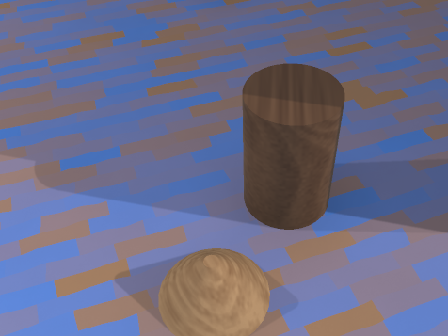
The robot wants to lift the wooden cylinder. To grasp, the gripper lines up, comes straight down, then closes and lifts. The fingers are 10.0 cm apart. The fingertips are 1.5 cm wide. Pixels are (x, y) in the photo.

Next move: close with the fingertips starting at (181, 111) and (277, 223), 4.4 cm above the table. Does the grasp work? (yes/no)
no
